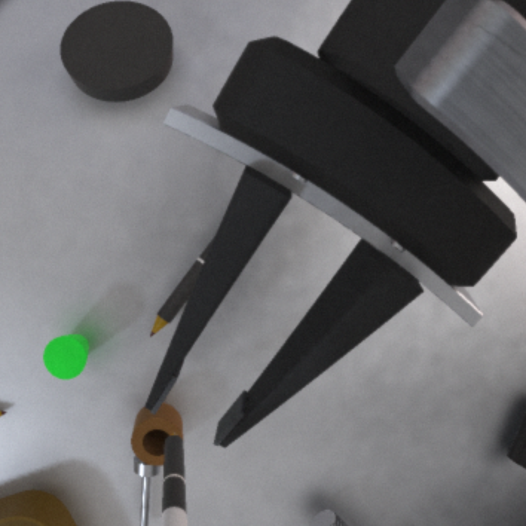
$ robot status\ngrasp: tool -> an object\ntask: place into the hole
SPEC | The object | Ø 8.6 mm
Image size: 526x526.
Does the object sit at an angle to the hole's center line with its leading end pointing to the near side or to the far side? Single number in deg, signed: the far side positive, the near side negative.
-2
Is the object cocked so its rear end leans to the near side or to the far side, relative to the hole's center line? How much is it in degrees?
2 deg to the far side
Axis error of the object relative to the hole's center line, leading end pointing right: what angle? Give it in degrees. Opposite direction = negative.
0
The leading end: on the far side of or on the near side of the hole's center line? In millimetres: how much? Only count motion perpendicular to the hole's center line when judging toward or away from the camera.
10.6 mm to the near side
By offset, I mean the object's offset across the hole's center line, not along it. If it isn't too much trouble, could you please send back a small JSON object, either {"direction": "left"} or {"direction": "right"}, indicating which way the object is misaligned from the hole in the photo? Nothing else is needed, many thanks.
{"direction": "right"}
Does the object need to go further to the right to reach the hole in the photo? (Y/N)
N
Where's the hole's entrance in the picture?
(157, 442)
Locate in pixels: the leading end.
(174, 432)
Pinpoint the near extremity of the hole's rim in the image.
(157, 429)
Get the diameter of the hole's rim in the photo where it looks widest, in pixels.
29
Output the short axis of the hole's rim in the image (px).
27
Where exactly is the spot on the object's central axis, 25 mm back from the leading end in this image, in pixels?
(174, 457)
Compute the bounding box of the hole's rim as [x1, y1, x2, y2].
[142, 429, 171, 456]
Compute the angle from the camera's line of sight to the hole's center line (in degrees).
24
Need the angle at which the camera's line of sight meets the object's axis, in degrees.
25
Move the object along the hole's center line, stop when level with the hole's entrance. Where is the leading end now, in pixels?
(174, 424)
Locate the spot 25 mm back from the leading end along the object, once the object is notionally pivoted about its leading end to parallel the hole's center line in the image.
(174, 455)
